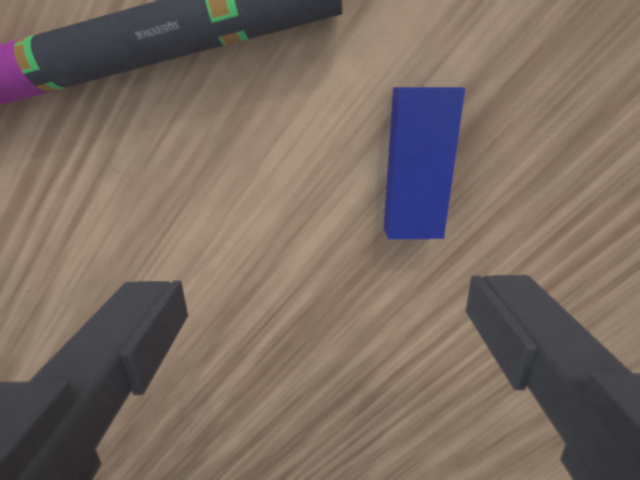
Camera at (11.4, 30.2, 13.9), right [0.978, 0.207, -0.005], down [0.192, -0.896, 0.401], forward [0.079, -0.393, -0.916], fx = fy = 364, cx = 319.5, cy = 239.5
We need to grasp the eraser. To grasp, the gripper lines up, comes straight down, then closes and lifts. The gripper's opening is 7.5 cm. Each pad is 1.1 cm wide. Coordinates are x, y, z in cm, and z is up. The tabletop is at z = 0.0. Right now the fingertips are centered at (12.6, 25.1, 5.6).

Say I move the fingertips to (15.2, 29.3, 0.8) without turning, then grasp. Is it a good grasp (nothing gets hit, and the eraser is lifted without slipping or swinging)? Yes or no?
Yes

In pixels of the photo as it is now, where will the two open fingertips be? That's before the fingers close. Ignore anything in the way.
(317, 134) and (533, 129)

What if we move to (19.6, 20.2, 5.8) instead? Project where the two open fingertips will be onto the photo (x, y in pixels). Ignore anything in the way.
(389, 460) and (619, 457)

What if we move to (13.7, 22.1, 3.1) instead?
(235, 331) and (441, 327)

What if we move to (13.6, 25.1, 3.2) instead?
(243, 262) and (470, 258)

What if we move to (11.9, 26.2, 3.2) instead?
(191, 221) and (431, 216)

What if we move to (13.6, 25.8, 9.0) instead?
(181, 379) and (609, 373)

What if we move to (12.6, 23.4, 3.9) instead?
(200, 310) and (430, 306)
